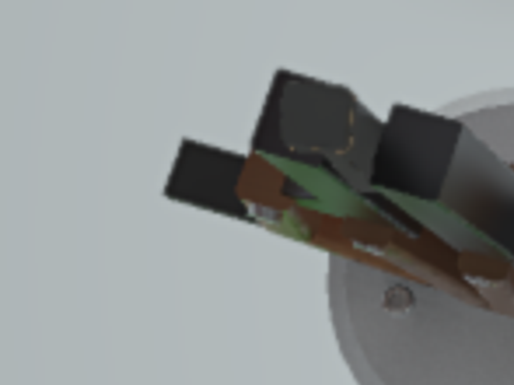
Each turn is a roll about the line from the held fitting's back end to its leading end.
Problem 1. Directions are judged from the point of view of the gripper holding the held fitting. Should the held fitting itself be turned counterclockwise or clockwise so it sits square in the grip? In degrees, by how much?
counterclockwise, 13.3 deg
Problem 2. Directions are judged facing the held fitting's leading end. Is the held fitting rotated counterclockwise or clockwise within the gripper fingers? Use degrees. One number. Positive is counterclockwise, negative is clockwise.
13.3
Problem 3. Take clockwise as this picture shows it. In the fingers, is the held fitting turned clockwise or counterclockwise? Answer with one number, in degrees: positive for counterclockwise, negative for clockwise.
13.3
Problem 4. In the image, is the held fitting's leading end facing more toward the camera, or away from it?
toward
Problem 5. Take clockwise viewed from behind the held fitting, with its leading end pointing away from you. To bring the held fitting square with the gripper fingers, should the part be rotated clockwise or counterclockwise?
counterclockwise
